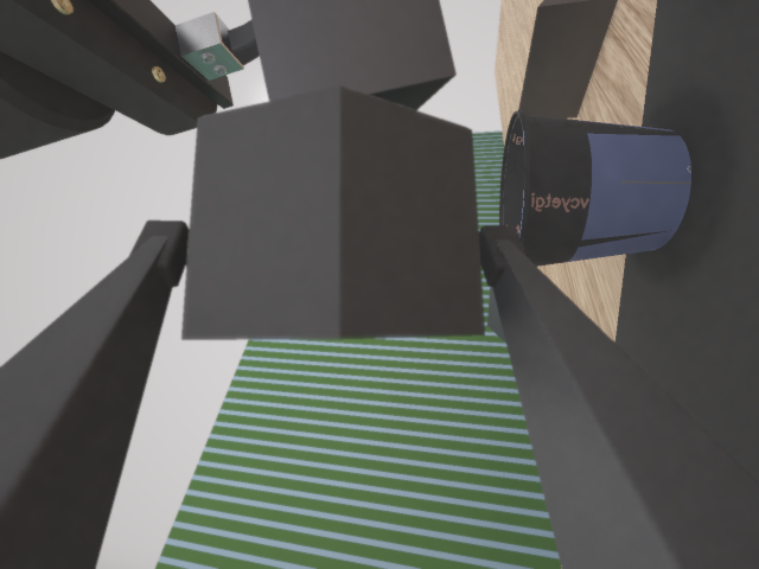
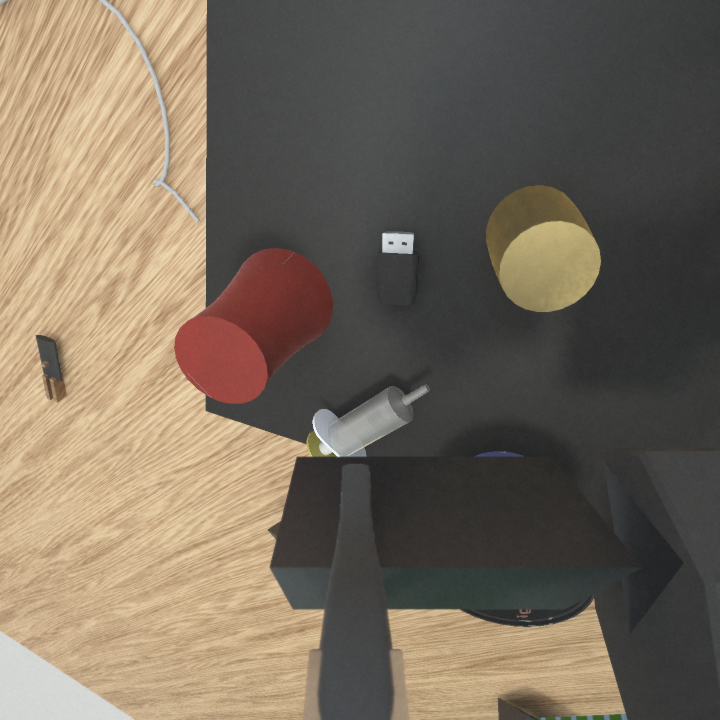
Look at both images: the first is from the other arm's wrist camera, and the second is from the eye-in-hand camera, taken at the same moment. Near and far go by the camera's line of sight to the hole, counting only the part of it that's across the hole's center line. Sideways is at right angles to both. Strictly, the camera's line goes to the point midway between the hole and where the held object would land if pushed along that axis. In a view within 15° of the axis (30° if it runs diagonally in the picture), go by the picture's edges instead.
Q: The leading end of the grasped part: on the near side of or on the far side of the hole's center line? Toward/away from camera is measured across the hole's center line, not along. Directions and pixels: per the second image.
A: far side

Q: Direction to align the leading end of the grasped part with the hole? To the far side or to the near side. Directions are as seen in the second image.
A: near side

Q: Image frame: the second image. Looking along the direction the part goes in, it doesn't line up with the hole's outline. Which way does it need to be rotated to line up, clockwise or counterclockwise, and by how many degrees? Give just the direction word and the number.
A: counterclockwise 7

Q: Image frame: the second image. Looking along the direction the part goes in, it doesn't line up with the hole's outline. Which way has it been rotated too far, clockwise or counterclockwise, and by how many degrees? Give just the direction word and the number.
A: clockwise 7

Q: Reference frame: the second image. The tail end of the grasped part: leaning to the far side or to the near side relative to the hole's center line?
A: near side

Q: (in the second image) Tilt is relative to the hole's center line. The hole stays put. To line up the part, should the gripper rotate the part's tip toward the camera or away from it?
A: Rotate the tip 13° toward the camera.

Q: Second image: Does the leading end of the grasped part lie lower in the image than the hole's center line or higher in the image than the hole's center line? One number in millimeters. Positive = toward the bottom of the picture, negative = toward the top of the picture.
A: -1.4

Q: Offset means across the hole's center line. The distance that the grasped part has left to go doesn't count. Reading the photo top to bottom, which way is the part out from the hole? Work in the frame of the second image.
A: Toward the top

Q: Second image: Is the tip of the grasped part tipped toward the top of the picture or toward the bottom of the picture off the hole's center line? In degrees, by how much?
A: up, 2°

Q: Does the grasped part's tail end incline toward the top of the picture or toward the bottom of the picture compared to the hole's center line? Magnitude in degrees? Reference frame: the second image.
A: down, 2°
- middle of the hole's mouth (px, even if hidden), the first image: (344, 152)
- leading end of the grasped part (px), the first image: (366, 119)
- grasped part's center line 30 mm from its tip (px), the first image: (342, 12)
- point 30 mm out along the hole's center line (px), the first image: (344, 46)
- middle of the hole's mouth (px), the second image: (633, 548)
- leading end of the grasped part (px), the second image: (580, 540)
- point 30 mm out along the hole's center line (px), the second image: (507, 543)
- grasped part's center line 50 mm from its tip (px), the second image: (395, 540)
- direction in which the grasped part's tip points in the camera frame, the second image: [1.00, 0.00, 0.00]
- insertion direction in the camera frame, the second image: [0.97, -0.05, -0.23]
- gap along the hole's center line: 10.6 mm
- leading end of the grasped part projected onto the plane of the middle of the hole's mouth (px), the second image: (624, 541)
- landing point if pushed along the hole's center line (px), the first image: (366, 157)

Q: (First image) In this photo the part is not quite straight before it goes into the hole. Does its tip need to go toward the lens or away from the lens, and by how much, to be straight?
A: Toward the lens, 6°

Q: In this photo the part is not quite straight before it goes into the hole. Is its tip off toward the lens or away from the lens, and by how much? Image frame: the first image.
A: Away from the lens, 6°

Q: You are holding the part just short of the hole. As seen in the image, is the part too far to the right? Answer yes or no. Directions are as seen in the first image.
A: Yes

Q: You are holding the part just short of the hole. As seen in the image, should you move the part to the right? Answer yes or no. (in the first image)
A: No
